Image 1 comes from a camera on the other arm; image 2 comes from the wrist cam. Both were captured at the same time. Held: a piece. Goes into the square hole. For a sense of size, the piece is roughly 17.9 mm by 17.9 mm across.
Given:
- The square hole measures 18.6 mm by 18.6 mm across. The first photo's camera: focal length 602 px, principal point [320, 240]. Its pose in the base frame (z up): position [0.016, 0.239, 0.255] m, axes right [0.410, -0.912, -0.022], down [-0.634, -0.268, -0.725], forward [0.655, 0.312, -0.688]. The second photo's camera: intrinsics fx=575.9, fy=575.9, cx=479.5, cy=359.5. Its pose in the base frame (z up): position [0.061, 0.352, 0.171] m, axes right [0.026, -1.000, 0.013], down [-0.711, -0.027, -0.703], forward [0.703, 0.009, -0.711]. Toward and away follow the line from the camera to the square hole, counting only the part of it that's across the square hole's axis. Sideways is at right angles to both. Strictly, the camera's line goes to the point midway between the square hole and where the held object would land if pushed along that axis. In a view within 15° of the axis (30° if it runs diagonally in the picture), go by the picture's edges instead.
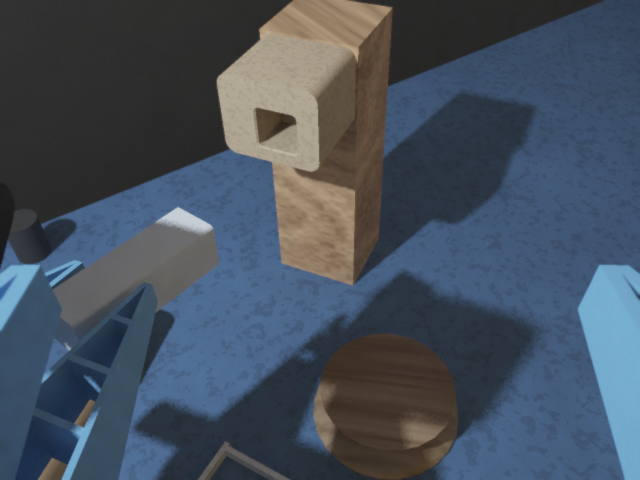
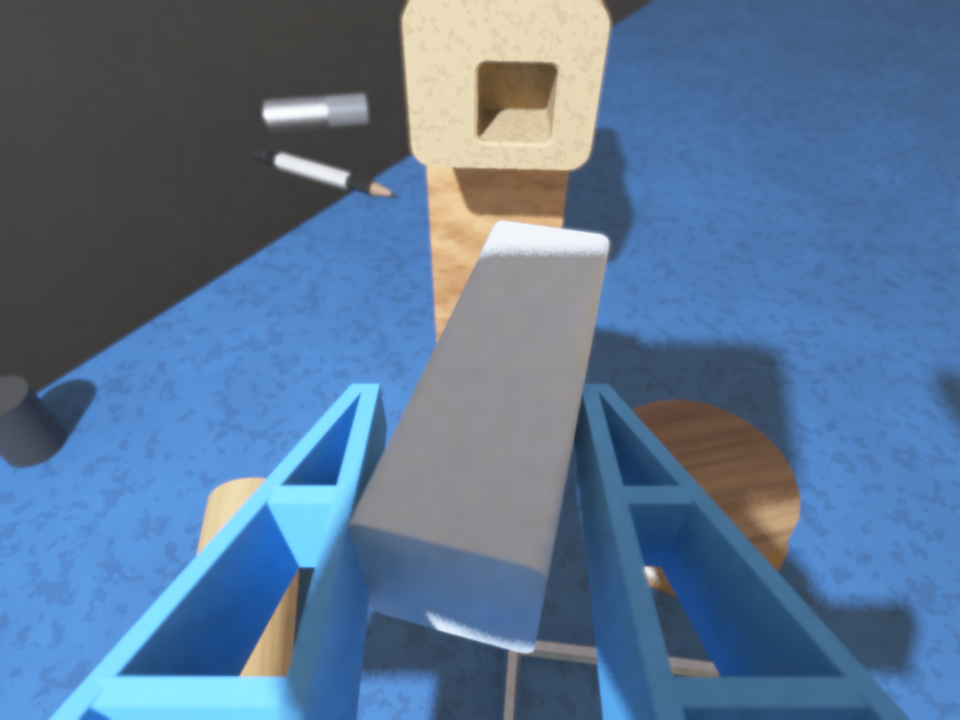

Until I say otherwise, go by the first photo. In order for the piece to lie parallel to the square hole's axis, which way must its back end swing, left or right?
right
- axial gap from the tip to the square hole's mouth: 65.8 mm
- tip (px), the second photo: [546, 277]
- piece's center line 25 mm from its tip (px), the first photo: [140, 277]
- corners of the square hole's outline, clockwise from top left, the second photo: [477, 63], [559, 65], [551, 144], [476, 142]

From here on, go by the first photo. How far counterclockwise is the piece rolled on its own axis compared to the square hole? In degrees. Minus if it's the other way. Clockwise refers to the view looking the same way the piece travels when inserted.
+1
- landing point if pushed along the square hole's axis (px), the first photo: [284, 136]
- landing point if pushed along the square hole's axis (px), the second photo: [531, 110]
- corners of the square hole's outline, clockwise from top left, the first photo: [254, 108], [295, 117], [297, 155], [258, 146]
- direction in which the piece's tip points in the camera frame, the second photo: [0.26, -0.66, 0.71]
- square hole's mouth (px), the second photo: [516, 106]
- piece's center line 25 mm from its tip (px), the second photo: [512, 384]
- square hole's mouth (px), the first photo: [276, 132]
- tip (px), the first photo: [197, 236]

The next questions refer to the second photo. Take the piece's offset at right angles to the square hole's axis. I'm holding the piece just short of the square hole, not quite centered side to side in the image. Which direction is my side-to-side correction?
Leftward.

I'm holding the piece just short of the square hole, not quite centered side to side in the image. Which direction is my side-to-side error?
Rightward.
